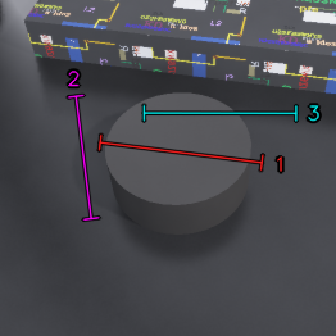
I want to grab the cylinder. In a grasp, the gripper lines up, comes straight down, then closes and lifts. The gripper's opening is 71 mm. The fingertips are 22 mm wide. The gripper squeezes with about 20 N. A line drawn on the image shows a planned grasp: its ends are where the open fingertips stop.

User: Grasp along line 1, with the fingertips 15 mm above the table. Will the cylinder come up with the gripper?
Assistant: Yes
